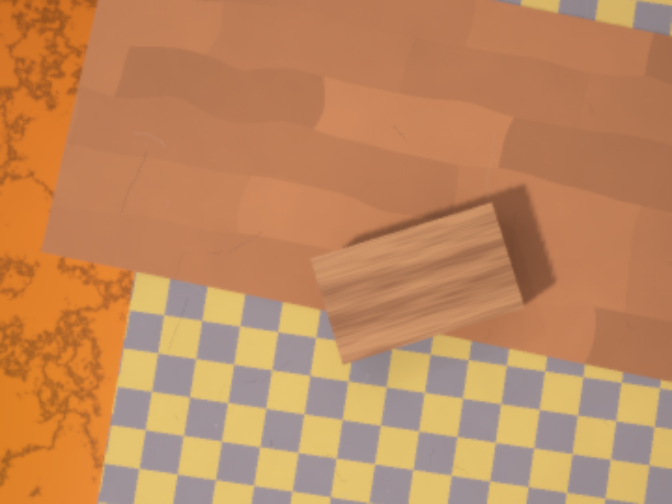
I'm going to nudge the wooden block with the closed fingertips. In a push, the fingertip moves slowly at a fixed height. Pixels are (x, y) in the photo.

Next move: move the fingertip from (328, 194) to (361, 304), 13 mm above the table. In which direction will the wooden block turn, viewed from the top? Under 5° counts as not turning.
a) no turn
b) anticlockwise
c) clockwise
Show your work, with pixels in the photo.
In the photo, it goes mostly down.
The center of mass is at (420, 284).
The push's line passes left of the center of mass.
Pushing down, left of the center of mass, turns it counterclockwise.
Answer: b
